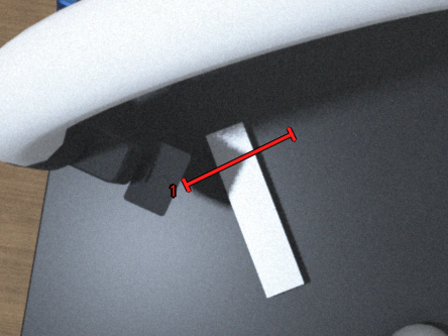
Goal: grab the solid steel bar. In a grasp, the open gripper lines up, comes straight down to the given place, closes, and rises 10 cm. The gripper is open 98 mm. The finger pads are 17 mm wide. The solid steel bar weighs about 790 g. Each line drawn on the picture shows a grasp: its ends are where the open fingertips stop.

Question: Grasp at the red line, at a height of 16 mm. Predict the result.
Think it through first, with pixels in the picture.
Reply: Open fingertips: (186, 185) and (291, 134)
Way in: clear.
The fingers overlap it by 5 mm from their tips.
Width at the pads: 34 mm
Once gripped, the pads press on it about 5° from head-on.
Weight: about 790 g
Center of mass: (255, 209), 44 mm horizontally from the middle of where it's gripped
That's more twist than the pads can resist.
Answer: It swings in the fingers, since they grip too far from its center of mass.
